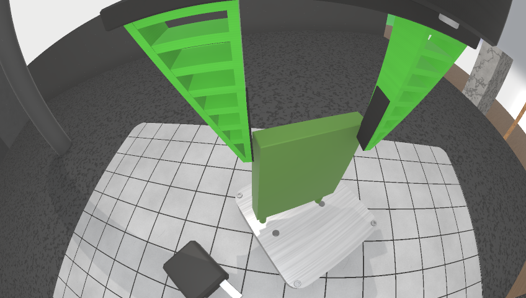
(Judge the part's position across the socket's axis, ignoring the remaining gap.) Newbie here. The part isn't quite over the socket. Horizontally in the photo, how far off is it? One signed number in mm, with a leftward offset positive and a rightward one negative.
+7.7 mm
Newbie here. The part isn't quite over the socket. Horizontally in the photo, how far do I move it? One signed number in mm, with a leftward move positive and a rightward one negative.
-7.7 mm
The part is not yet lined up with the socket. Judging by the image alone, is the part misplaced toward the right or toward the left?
Toward the left
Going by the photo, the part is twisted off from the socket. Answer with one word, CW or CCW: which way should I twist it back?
CCW
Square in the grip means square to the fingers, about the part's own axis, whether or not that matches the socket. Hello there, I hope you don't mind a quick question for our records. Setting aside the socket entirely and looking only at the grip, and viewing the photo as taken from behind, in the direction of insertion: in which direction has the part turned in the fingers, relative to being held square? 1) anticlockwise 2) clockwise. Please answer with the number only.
1
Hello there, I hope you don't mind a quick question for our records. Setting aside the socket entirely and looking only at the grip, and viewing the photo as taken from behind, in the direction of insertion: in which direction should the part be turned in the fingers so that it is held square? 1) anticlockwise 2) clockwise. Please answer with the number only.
2
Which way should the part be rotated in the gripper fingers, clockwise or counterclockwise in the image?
Clockwise
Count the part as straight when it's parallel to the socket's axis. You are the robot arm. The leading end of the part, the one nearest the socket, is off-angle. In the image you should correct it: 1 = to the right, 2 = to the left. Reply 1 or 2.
1
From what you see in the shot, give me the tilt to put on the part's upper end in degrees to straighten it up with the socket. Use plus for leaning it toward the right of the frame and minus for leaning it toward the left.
-4.1°
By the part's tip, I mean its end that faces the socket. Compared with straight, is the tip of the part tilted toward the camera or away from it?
The tip is tilted 4.7° toward the camera.
